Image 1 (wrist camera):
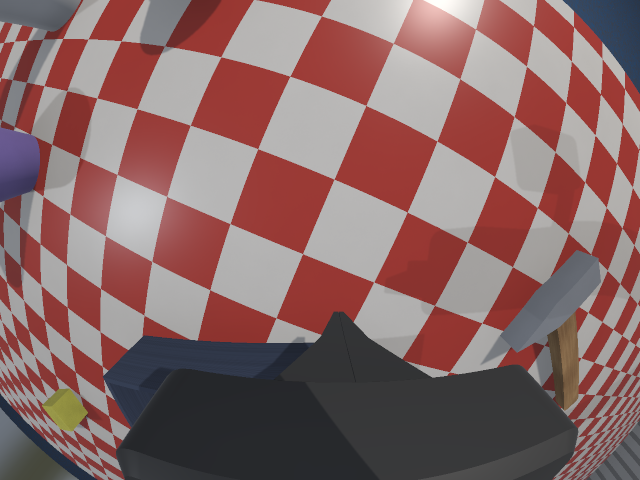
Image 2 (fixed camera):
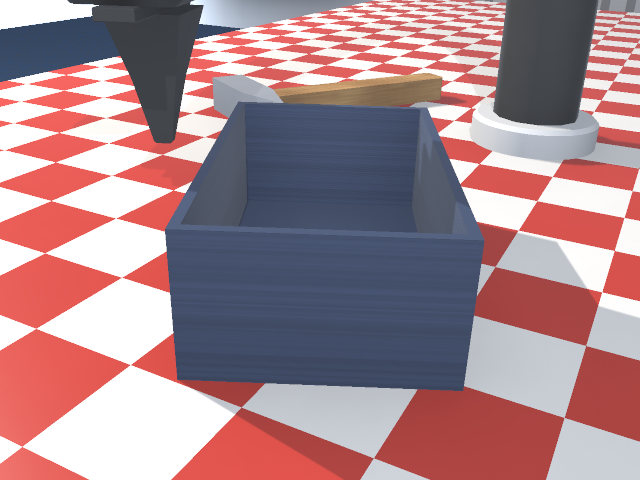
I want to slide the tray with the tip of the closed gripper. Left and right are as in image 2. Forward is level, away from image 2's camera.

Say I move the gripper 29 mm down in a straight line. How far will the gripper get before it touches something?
All the way
